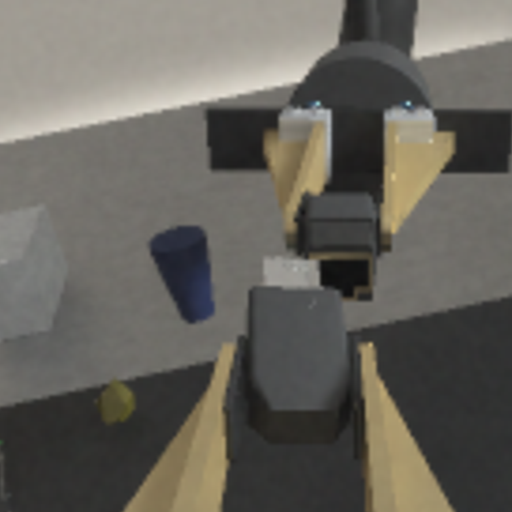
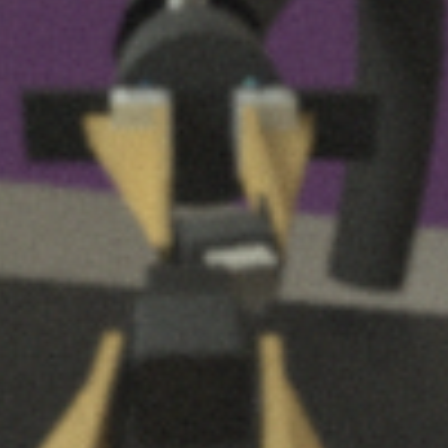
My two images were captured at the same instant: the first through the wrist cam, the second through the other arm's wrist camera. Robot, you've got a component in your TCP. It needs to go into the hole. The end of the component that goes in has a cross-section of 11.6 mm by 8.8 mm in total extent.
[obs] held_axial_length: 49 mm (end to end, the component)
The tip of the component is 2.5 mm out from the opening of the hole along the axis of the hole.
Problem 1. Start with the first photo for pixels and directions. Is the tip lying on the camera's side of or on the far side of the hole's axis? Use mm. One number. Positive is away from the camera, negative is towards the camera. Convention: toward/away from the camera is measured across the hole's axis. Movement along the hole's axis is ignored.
-1.1

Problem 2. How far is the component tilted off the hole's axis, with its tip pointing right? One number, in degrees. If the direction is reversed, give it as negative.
-5

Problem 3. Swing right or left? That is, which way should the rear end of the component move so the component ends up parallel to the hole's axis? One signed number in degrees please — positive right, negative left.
-5

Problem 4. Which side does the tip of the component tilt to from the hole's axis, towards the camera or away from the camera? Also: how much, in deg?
12 deg towards

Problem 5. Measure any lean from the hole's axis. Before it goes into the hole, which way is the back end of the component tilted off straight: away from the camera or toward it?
The back end is tilted 12° away from the camera.

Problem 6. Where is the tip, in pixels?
[289, 271]

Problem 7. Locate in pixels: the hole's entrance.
[341, 273]

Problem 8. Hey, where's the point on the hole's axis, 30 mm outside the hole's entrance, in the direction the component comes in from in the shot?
[343, 330]

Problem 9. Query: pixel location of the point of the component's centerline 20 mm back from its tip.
[294, 325]

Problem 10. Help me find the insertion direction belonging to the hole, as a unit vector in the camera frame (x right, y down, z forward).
[0.00, -0.43, 0.90]

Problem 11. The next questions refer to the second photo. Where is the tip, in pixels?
[248, 282]

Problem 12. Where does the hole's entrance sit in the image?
[186, 297]

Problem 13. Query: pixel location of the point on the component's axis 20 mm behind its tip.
[232, 261]

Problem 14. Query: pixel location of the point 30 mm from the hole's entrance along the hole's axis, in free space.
[183, 235]

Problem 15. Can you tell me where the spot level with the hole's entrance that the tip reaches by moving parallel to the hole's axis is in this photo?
[249, 288]

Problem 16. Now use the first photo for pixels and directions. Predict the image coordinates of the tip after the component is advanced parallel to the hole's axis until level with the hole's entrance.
[290, 267]

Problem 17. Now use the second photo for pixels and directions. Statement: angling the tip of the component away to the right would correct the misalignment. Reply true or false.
false

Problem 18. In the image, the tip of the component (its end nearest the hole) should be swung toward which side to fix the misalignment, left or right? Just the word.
left
